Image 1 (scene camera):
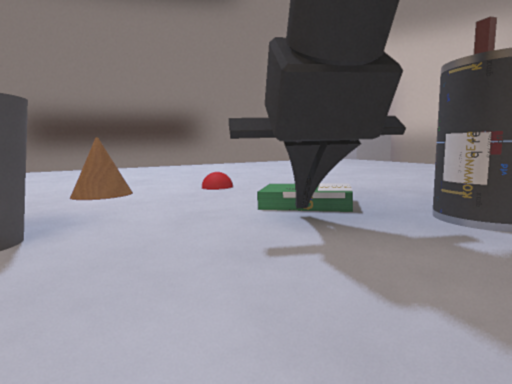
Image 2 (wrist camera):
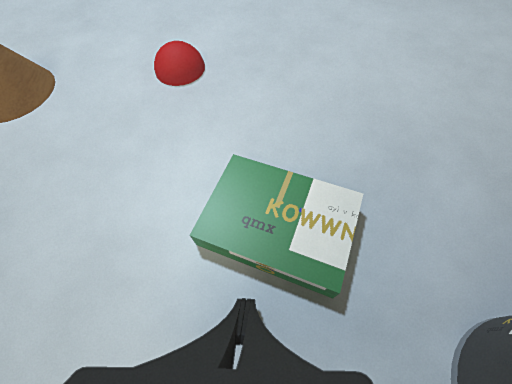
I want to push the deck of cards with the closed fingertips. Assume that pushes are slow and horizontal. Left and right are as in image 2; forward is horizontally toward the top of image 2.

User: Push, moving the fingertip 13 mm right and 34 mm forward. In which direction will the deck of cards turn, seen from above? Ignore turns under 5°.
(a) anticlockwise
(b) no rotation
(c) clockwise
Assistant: b
